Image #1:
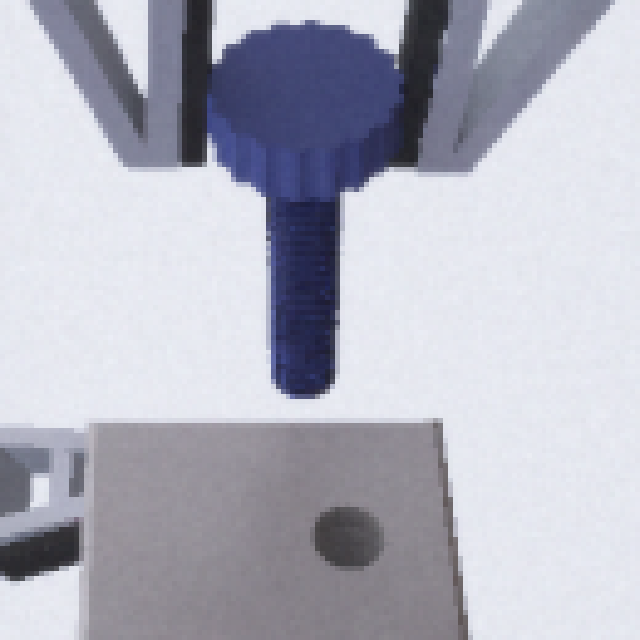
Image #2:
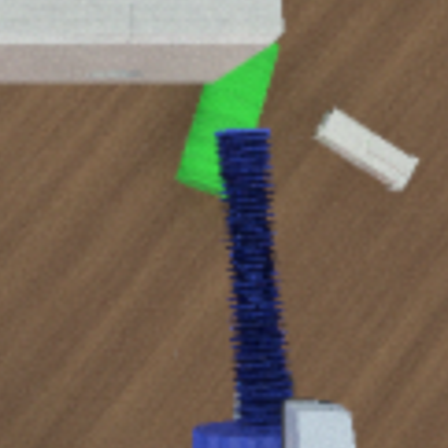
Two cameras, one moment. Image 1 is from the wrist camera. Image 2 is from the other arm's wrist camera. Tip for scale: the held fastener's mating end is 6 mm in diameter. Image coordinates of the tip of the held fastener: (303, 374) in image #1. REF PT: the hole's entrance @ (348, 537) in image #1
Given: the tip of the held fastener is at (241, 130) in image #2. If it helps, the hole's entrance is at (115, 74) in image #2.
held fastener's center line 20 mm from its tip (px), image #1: (303, 217)
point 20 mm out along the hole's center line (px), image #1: (366, 402)
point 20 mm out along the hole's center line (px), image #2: (118, 264)
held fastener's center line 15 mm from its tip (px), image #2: (253, 279)
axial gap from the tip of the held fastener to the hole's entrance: 6.4 mm
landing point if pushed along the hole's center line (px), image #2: (239, 70)
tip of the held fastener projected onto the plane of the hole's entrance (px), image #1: (300, 416)
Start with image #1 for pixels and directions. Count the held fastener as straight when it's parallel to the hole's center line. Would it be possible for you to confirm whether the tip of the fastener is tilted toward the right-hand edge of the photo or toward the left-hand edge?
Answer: It is tilted toward the right-hand edge.
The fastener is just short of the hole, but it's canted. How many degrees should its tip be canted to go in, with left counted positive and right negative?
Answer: +2.7°
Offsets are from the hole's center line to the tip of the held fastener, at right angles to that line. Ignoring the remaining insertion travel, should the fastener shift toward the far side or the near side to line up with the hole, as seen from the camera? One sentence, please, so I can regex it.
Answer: It should shift toward the near side.
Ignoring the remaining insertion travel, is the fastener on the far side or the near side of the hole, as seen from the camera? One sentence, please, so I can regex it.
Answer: It is on the far side.
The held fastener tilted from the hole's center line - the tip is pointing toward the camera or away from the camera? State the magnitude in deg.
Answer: 1.6° toward
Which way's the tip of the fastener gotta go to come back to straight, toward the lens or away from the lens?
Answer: Away
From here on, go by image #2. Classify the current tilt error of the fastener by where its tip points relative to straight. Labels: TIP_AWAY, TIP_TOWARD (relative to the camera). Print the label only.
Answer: TIP_AWAY
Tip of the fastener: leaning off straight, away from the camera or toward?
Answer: Away
